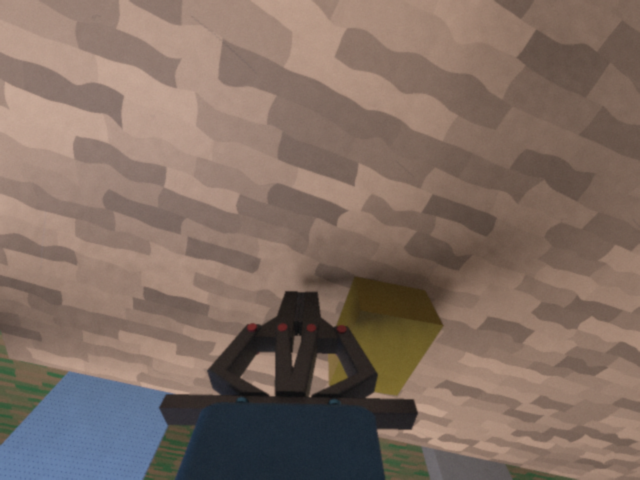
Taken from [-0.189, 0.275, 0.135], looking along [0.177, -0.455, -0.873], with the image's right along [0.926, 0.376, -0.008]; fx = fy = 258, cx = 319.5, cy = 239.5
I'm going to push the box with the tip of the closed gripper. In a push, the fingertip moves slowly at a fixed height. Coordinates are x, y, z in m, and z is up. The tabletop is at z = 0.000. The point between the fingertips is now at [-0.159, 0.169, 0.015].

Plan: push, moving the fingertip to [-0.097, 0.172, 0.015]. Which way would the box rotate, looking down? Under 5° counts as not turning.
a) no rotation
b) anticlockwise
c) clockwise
c

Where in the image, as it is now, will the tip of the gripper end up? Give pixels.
[392, 323]

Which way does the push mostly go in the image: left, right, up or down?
right

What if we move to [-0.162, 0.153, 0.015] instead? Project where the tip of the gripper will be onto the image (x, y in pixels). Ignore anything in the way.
[288, 315]

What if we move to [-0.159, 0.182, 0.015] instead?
[309, 283]

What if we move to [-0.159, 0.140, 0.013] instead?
[287, 327]
